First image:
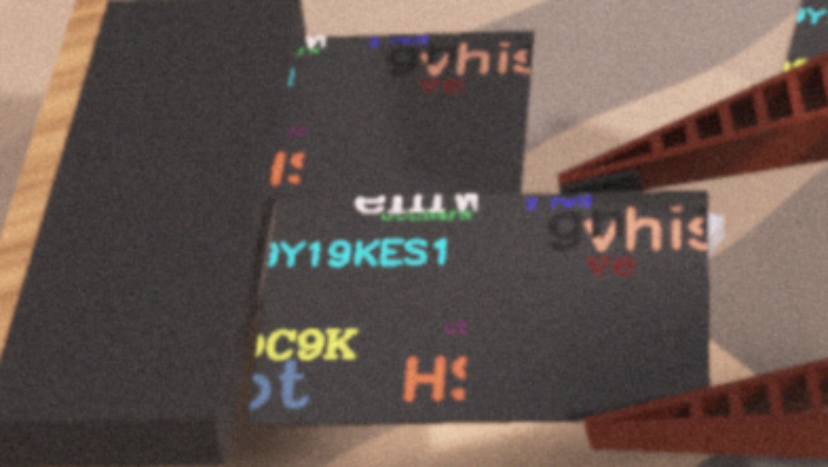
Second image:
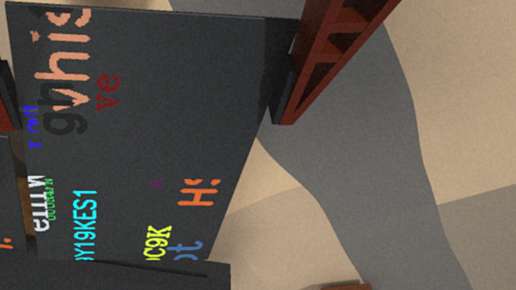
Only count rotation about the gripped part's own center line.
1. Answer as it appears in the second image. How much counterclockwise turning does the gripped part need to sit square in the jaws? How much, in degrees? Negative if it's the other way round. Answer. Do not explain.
-3
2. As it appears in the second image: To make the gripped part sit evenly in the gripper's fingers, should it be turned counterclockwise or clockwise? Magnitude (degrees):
3° clockwise
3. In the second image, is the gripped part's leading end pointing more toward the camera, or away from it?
Away
